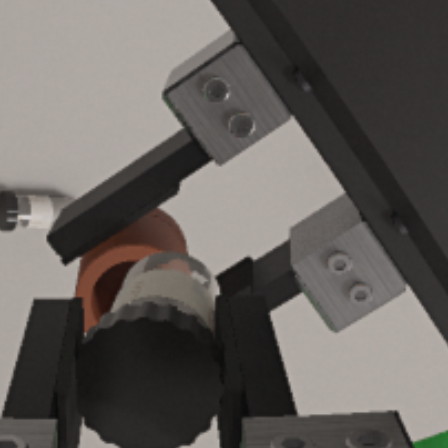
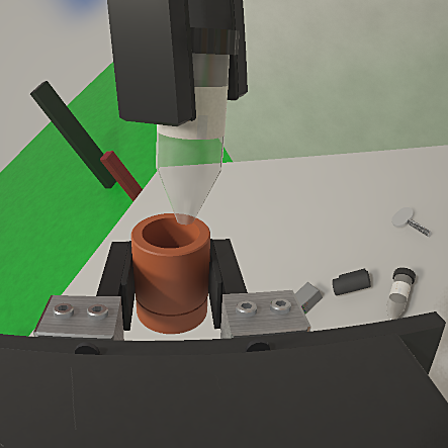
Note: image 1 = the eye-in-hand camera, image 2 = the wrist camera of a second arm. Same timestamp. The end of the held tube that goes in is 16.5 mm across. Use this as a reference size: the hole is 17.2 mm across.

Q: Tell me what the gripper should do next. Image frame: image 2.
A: Swing the held tube's tail end 4° left and 6° closer to the camera, pivoting on its tip. Move the held tube 4.0 mm left and 12.3 mm farther from the camera. Then guide it straight in.
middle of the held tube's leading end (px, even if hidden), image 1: (178, 269)
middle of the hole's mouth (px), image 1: (134, 301)
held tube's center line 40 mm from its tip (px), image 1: (153, 361)
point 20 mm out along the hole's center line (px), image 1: (134, 342)
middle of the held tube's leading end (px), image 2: (185, 221)
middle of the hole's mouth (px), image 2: (170, 232)
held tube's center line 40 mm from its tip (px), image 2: (194, 65)
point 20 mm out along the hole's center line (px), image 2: (169, 170)
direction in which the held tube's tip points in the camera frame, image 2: [-0.03, 0.97, 0.26]
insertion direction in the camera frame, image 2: [0.05, 0.93, 0.36]
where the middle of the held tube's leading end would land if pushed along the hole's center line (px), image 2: (185, 255)
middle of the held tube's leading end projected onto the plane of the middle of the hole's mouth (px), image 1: (175, 251)
